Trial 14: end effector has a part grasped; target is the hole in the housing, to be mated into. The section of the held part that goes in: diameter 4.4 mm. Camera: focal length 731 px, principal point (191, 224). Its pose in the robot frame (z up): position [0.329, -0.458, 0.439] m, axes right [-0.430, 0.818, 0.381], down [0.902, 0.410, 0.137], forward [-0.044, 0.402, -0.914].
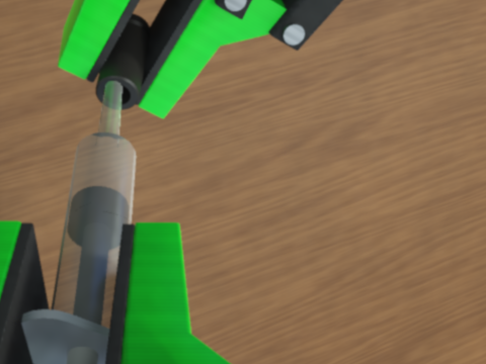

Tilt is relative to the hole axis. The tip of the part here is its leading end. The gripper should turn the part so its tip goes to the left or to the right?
So the tip goes to the right.

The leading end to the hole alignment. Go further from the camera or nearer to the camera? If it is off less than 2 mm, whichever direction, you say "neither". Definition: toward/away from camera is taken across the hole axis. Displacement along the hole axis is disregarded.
Further

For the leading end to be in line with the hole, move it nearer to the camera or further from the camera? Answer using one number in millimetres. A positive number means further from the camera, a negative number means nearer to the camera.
3.9

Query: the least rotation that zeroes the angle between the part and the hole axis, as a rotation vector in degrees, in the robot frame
[1, 5, -1]

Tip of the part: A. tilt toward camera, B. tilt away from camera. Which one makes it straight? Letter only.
A

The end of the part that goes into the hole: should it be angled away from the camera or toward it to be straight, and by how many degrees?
Toward the camera, 4°

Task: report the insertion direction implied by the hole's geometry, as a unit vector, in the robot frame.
[-0.75, 0.00, -0.66]

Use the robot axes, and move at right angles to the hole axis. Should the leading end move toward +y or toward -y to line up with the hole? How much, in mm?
+y, 2.3 mm

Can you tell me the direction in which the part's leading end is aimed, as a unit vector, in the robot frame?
[-0.69, -0.03, -0.73]

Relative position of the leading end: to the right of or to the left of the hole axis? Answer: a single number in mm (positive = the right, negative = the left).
-1.0

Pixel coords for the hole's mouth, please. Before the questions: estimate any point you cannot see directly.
(117, 94)

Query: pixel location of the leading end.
(113, 87)

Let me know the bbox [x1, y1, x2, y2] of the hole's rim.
[103, 83, 130, 104]

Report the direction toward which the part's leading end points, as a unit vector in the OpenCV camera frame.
[0.00, -0.73, 0.68]

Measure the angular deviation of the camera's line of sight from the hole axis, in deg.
41°

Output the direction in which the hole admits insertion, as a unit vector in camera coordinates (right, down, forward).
[0.07, -0.77, 0.64]

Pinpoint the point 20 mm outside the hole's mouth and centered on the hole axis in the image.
(103, 159)

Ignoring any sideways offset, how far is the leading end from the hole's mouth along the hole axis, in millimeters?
2.5 mm

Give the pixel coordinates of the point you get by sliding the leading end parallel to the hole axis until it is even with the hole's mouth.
(115, 79)
